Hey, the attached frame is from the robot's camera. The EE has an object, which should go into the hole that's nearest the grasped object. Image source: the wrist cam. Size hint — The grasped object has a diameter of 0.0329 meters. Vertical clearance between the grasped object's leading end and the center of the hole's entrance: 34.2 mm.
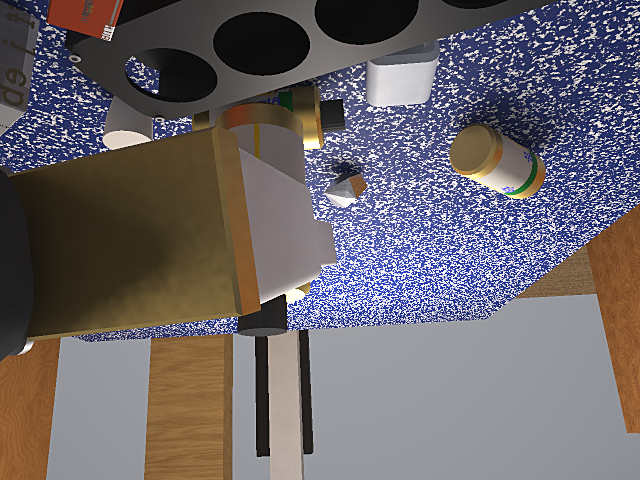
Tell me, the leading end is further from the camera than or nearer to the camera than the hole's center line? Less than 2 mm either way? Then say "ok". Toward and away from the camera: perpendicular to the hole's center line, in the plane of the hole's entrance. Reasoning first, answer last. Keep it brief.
Leading end at [258, 123], hole at [262, 46]
Gap along the axis ≈ 34.2 mm
Pushed straight in, it lands at [257, 47]
Its miss has a component of 1.4 px further from the camera
Scale that way ≈ 1.67 px/mm
Offset = 1.4 / 1.67 = 0.8 mm
Answer: ok
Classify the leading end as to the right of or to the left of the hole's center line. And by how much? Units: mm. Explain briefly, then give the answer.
Leading end at [258, 123], hole at [262, 46]
Gap along the axis ≈ 34.2 mm
Pushed straight in, it lands at [257, 47]
Its miss has a component of 4.3 px to the left
Scale that way ≈ 2.55 px/mm
Offset = 4.3 / 2.55 = 1.7 mm
Answer: Left, 1.7 mm
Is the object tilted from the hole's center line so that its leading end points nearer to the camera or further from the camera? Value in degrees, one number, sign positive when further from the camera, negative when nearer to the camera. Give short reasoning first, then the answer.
If it were straight, the object would be seen about 59° from end-on
It's seen about 59° from end-on
Its back end leans 59 - 59 = 0°
Answer: 0
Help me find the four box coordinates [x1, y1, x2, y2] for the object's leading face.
[219, 101, 297, 142]
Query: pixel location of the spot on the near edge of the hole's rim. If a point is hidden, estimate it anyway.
[261, 11]
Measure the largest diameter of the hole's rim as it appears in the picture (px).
97 px
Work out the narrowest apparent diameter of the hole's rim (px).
64 px
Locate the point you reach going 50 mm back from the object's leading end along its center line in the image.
[261, 250]
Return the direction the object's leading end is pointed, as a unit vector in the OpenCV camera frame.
[-0.05, -0.95, 0.32]
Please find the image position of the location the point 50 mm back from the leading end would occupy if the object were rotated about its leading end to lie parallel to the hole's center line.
[260, 250]
